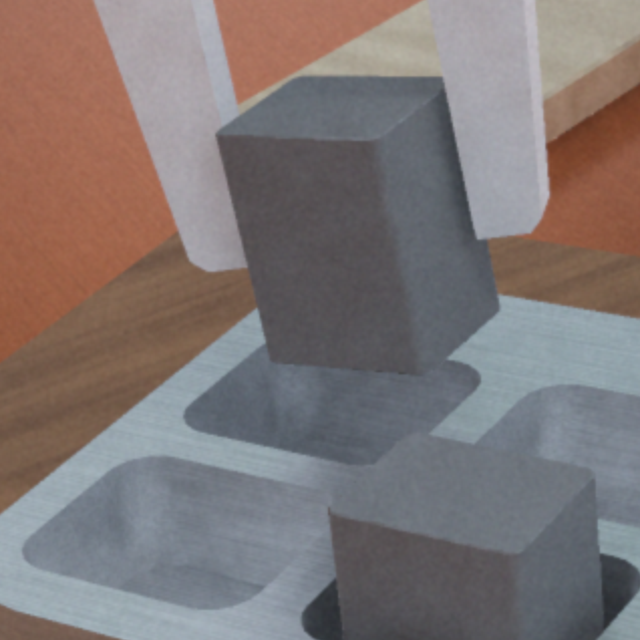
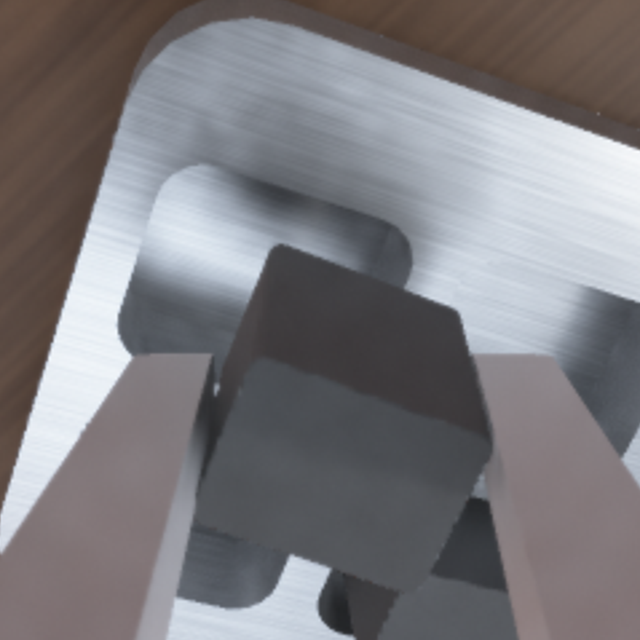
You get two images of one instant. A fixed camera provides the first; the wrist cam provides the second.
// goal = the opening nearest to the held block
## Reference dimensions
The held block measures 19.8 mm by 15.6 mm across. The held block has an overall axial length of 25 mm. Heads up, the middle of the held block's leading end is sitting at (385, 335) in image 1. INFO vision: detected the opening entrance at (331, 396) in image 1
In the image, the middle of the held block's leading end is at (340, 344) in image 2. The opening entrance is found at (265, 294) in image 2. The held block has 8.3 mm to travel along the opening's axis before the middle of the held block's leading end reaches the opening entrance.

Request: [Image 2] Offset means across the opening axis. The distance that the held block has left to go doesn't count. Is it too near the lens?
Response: No
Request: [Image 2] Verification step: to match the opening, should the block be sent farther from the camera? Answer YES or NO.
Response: NO
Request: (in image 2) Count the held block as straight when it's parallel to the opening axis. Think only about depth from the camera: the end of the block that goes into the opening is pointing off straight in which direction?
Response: Away from the camera
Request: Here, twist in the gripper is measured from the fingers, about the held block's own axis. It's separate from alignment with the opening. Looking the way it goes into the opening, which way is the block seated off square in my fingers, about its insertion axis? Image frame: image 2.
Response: Clockwise
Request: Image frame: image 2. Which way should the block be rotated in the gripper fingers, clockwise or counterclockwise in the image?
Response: Counterclockwise
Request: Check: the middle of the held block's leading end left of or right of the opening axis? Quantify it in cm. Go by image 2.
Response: right, 0.6 cm
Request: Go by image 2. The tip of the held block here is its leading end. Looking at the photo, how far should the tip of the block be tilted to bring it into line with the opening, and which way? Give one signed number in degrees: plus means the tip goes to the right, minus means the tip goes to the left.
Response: -6°
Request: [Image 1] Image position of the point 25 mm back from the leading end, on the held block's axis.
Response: (335, 107)
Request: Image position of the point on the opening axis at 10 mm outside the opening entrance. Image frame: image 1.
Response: (321, 312)
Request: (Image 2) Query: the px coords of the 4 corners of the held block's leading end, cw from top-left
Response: (273, 239), (465, 311), (401, 442), (218, 377)
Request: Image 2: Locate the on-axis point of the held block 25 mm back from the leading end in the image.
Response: (339, 481)
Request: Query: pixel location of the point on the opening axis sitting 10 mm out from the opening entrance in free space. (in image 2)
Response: (270, 337)
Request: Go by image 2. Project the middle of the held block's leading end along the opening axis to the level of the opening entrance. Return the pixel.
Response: (331, 309)
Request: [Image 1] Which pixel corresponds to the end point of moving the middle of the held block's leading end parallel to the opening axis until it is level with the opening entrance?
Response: (392, 406)
